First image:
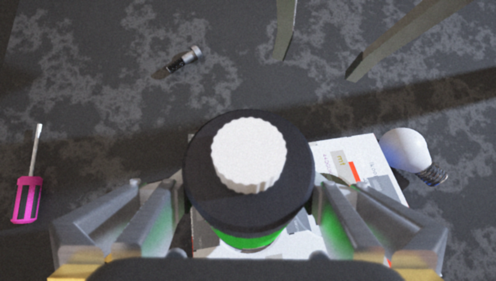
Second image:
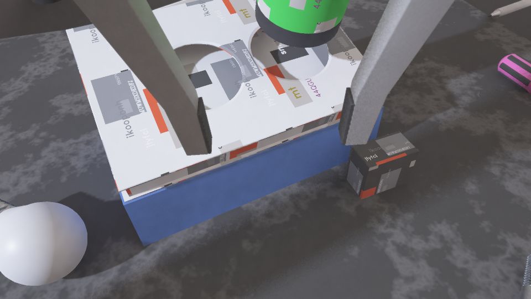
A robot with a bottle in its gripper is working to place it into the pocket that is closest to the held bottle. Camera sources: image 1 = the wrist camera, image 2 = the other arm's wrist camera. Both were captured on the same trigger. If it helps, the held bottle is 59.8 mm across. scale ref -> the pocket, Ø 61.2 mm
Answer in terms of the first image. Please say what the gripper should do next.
Shift the bottle 0.7 mm up in the image. Then guide it straight in.
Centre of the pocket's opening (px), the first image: (248, 216)
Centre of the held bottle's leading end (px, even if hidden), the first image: (248, 210)
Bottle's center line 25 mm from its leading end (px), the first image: (248, 202)
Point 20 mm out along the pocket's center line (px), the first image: (248, 211)
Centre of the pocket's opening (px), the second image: (290, 48)
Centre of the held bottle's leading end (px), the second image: (297, 18)
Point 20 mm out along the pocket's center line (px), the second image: (295, 27)
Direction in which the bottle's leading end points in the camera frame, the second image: [-0.11, 0.48, 0.87]
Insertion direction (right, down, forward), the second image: [-0.11, 0.48, 0.87]
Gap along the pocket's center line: 28.1 mm
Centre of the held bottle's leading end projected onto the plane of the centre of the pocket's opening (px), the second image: (290, 47)
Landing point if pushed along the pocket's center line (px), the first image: (247, 217)
